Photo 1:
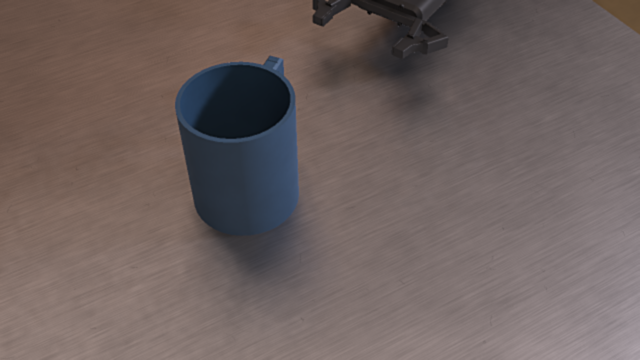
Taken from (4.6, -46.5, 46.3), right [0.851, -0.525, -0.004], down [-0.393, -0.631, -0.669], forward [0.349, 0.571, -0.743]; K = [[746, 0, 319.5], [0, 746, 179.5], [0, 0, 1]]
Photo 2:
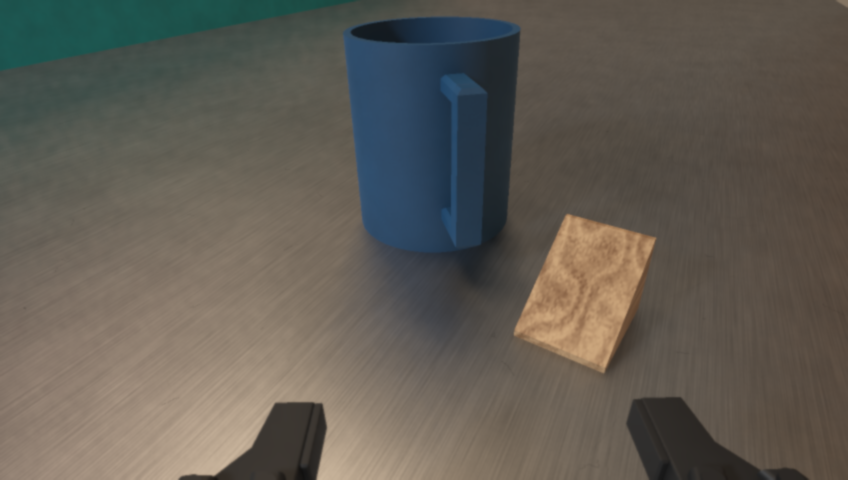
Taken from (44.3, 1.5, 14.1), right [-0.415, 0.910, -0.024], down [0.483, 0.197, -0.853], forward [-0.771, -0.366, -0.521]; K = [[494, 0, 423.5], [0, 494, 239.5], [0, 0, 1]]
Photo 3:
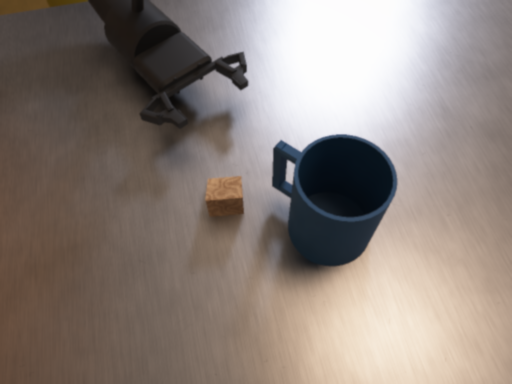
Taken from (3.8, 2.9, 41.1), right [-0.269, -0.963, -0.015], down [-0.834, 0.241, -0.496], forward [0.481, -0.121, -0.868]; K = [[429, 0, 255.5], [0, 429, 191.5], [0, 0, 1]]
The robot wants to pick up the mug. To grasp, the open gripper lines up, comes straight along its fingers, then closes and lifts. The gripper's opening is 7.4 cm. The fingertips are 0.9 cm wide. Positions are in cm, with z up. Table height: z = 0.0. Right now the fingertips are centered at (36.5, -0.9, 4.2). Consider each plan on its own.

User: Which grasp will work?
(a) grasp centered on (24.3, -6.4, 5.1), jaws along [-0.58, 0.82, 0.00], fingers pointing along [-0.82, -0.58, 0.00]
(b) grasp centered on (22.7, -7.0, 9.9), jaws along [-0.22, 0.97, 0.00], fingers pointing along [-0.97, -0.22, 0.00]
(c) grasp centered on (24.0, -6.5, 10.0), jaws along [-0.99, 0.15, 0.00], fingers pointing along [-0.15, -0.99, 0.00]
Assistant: (a)
